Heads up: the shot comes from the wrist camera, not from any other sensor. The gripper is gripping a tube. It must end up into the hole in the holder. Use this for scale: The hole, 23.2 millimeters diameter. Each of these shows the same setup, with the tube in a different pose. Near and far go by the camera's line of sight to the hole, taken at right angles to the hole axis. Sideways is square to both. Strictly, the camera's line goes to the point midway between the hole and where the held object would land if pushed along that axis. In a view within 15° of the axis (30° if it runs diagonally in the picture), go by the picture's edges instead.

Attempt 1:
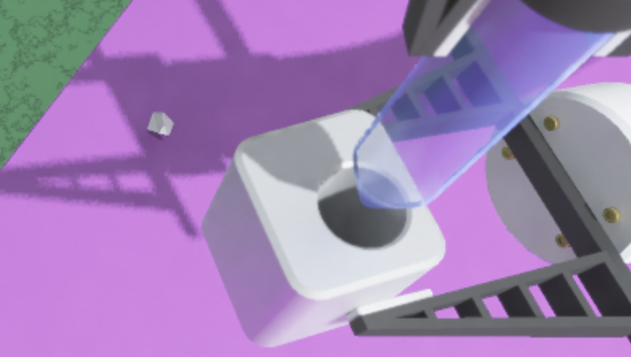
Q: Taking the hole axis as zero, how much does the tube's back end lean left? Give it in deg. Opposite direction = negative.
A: 0
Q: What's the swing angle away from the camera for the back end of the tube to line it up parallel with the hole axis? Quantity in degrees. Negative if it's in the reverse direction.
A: 0
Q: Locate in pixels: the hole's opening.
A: [363, 205]
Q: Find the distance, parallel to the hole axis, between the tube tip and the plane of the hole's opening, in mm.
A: 5.2 mm

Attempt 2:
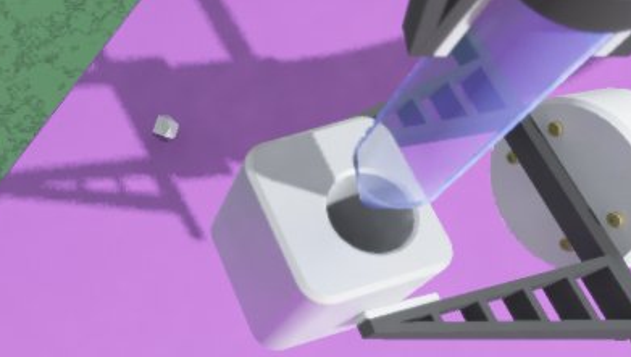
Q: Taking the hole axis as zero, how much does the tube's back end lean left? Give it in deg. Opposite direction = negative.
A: 0
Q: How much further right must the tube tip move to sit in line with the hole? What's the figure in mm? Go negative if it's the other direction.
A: 3.6
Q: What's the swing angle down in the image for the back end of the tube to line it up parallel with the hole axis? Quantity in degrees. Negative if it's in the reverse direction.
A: 0
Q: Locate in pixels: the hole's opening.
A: [371, 210]
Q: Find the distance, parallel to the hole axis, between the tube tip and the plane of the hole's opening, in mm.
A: 9.7 mm

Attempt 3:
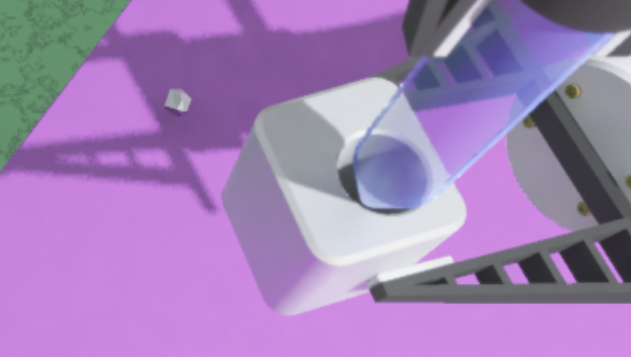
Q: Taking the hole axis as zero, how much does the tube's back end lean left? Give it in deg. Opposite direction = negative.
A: -1
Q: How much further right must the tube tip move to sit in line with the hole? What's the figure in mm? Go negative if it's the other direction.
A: 5.7
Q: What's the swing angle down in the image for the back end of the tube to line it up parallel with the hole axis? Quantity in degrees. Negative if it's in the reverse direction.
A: 1
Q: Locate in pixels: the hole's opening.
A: [383, 171]
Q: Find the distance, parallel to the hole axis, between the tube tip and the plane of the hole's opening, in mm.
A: 2.5 mm

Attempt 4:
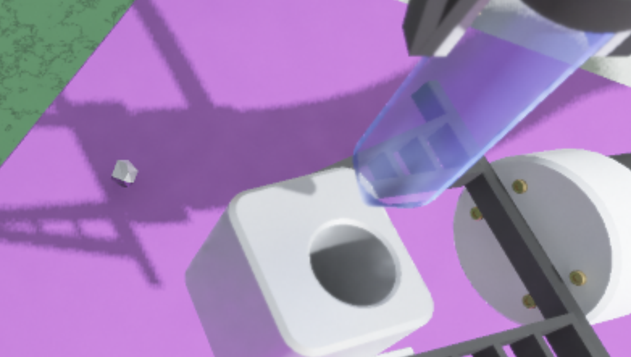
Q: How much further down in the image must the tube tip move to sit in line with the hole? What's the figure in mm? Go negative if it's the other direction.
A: 8.7
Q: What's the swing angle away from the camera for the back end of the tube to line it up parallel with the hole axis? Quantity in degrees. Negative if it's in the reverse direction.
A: 5
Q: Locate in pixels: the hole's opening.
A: [354, 262]
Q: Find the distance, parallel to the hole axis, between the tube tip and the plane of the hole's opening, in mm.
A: 15.0 mm

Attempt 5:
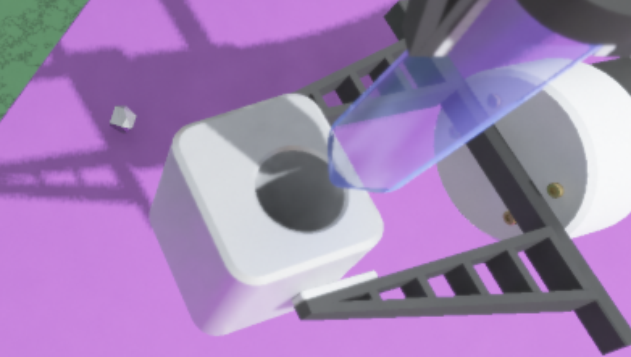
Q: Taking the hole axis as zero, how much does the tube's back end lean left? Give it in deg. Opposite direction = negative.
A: -4
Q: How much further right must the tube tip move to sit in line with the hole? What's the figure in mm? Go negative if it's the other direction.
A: -9.8
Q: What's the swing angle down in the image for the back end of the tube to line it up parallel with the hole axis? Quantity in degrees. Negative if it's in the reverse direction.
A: -4
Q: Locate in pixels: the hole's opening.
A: [300, 188]
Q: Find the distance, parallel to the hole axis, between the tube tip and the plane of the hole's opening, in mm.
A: 2.2 mm

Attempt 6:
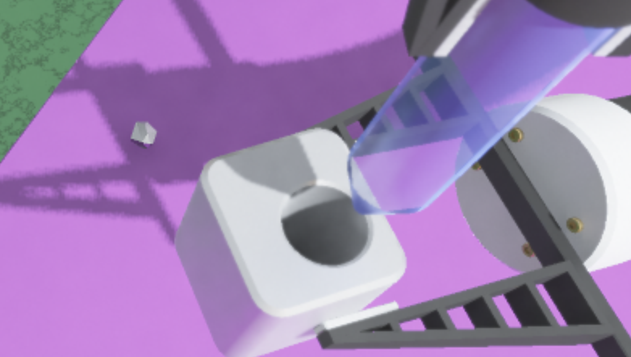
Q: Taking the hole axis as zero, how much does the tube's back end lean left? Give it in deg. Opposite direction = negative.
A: -2
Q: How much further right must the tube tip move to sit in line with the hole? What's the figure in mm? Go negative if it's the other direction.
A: -6.0
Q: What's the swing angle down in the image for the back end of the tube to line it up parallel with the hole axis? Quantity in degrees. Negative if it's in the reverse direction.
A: 2
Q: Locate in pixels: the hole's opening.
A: [325, 222]
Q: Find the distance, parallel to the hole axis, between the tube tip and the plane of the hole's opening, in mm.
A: 12.2 mm

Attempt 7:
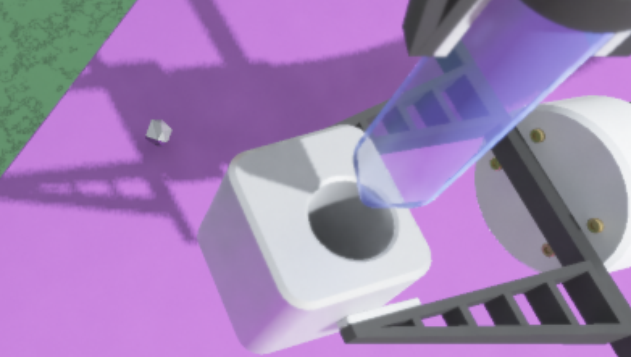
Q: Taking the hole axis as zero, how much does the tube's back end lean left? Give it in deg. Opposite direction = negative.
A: 0
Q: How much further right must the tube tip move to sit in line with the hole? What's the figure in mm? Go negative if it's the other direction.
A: 0.0
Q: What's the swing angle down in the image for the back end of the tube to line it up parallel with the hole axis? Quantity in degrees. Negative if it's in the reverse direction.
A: 0
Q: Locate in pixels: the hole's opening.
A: [351, 217]
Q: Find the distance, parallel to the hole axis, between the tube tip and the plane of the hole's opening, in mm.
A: 14.4 mm
